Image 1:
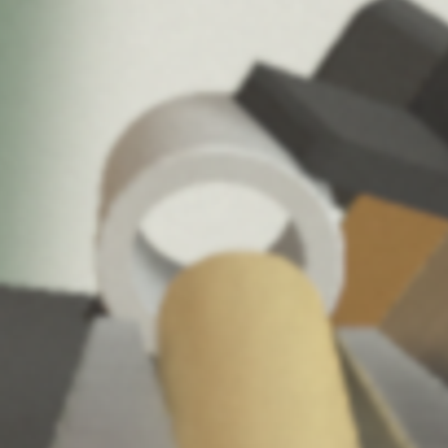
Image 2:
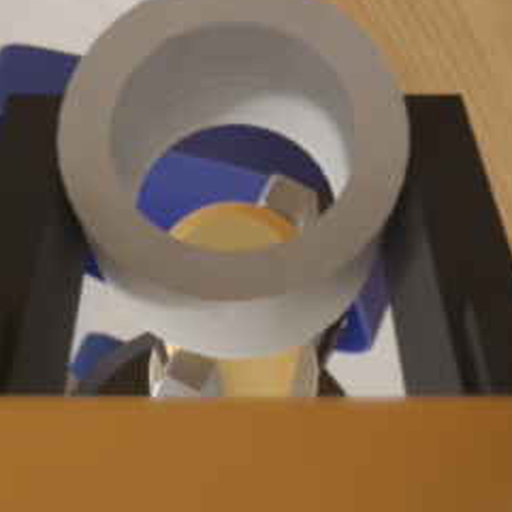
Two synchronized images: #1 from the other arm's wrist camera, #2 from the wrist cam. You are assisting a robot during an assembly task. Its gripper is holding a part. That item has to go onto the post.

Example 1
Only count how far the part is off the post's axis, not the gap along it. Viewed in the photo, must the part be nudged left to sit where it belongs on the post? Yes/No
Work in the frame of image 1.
No

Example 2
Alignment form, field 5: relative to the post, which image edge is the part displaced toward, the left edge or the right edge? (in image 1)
Left edge

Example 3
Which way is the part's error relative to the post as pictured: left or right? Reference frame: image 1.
Left

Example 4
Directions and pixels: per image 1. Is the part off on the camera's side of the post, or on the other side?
the camera's side

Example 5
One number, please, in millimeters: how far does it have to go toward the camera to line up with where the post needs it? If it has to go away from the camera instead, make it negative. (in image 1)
-1 mm
